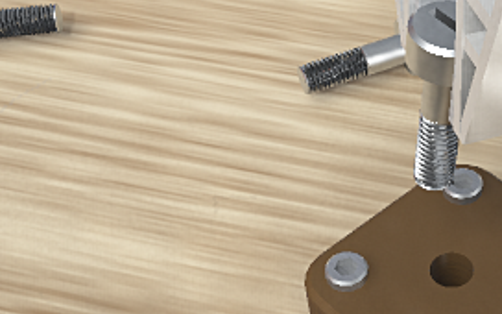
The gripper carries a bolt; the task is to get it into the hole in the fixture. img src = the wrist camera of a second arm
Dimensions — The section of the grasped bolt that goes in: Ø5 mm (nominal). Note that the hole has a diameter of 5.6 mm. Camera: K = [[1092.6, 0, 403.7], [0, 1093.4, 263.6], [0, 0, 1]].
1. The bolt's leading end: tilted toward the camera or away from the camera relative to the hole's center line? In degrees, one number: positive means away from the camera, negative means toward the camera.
-3
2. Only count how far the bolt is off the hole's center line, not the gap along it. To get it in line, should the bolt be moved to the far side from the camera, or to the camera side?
To the camera side, 4.8 mm.
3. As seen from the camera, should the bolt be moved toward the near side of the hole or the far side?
near
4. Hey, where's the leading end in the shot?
[433, 177]
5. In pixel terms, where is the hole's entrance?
[451, 269]
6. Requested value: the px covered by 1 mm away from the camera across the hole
6.3
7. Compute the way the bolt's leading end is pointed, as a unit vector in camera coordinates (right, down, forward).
[-0.07, 0.65, 0.76]
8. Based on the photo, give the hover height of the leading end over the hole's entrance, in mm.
12.0 mm
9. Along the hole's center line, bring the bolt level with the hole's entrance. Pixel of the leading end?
[434, 240]
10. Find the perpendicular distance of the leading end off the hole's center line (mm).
5.2 mm
